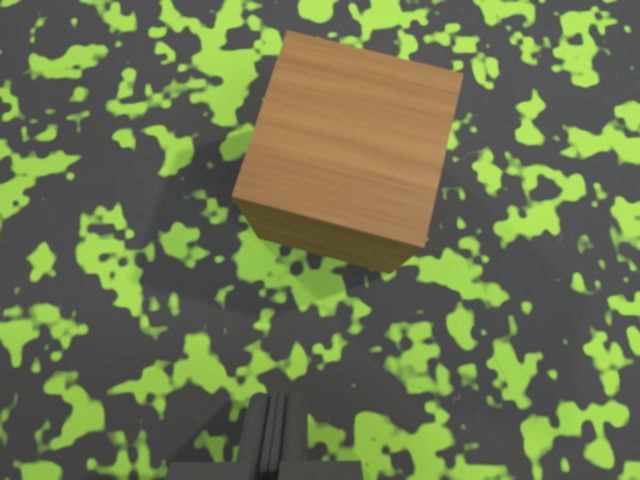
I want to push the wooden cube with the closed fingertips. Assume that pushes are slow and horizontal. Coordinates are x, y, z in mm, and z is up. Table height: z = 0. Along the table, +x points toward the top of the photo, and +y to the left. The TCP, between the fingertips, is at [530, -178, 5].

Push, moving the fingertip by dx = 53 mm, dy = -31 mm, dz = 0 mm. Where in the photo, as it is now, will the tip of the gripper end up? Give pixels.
[387, 222]

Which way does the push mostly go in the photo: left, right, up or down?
up

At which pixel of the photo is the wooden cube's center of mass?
[345, 168]

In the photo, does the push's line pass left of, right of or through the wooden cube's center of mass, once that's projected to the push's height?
Right of it

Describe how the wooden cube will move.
It slides, and turns counterclockwise by about 30° (seen from above).
